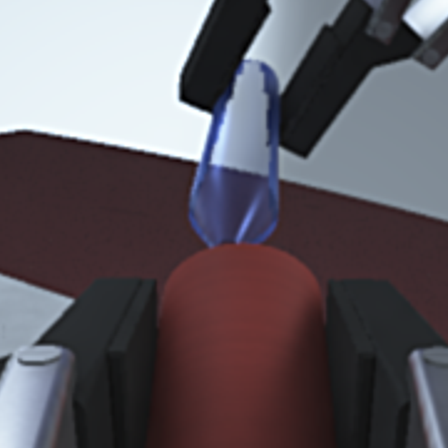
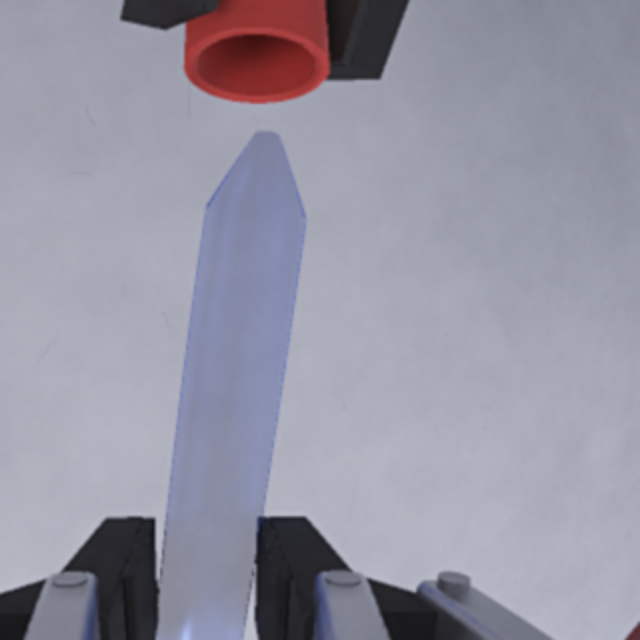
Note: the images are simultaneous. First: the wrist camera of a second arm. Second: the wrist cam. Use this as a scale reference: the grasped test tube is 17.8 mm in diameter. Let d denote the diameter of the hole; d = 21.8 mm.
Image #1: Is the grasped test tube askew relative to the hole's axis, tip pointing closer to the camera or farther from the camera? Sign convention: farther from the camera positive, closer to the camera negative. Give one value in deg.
-9
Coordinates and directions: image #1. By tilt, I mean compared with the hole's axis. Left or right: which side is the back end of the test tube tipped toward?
Right
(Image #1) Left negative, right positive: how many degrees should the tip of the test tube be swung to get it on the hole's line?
3°
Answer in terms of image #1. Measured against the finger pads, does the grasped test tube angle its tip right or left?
Left
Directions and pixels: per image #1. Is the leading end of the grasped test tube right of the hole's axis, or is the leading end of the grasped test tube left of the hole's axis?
Left
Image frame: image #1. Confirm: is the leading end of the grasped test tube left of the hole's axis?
Yes
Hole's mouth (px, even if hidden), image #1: (242, 304)
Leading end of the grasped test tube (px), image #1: (228, 250)
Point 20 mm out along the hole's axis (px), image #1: (242, 230)
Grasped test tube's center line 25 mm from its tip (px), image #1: (235, 192)
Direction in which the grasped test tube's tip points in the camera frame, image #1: [-0.04, 0.63, -0.78]
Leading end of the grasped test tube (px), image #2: (267, 135)
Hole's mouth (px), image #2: (256, 70)
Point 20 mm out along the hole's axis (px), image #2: (256, 156)
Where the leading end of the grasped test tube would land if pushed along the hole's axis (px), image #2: (266, 75)
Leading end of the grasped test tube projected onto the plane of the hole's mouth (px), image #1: (226, 305)
